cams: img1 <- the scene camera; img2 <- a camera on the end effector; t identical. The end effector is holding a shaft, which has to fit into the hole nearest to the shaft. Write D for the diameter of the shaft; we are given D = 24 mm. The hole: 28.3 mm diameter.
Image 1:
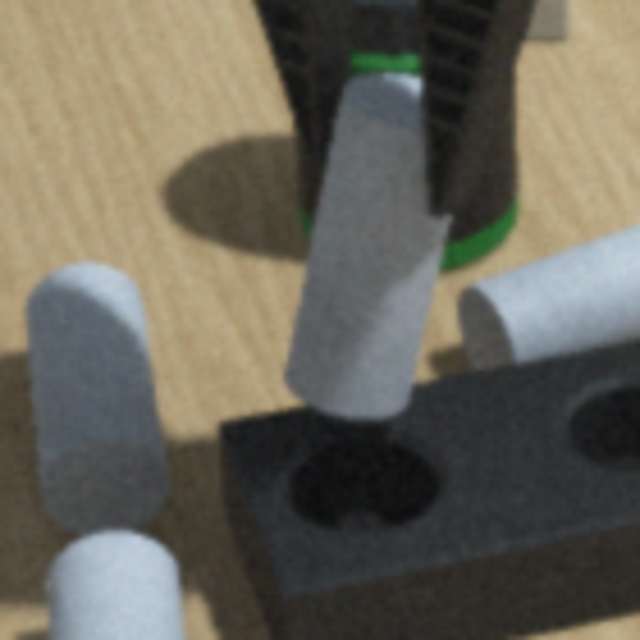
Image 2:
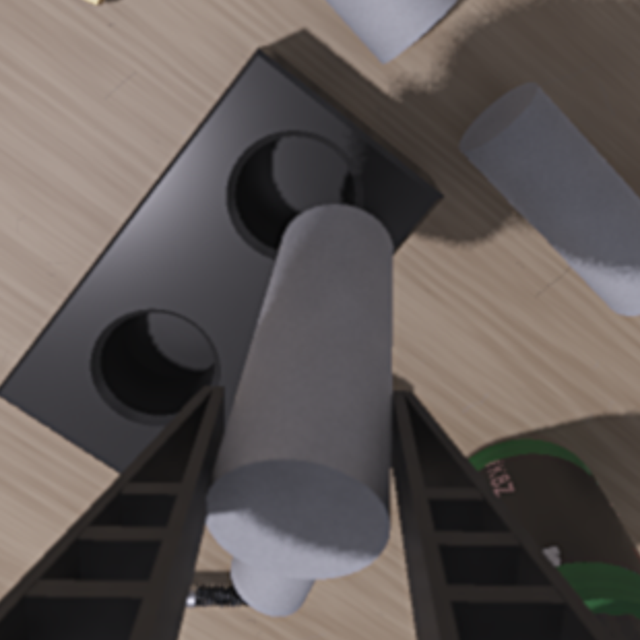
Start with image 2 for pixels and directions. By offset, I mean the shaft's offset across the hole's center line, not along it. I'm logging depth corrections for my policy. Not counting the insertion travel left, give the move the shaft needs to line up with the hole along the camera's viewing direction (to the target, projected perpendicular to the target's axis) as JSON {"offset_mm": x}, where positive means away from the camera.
{"offset_mm": -8.1}
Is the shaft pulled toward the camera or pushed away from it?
pushed
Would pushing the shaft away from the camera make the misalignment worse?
Yes
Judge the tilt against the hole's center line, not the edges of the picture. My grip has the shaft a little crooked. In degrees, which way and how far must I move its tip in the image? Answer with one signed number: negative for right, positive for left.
5°
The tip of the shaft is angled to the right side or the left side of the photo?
It is angled to the right side.
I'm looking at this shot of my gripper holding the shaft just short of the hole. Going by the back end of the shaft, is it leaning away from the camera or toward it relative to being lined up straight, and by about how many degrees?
Away from the camera, 15°
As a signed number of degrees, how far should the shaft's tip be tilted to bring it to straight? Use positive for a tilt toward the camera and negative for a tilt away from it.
-15°
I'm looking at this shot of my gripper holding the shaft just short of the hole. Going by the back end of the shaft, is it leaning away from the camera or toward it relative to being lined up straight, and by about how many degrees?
Away from the camera, 15°
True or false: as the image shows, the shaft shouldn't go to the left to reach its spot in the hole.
False
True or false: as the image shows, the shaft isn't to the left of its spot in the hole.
True
